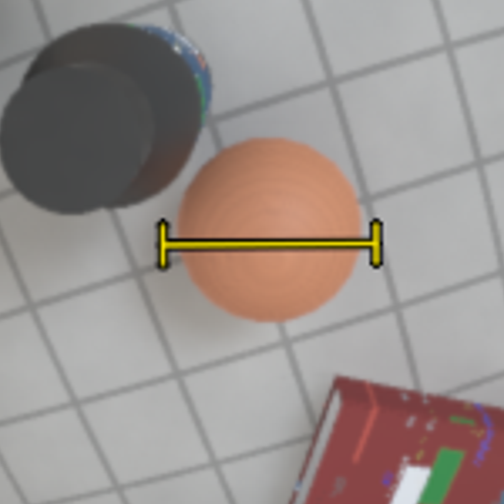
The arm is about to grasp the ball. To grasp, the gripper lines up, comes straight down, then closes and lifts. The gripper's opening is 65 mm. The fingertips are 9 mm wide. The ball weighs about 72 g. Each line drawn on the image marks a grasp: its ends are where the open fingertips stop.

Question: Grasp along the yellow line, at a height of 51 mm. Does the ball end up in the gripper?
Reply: No.
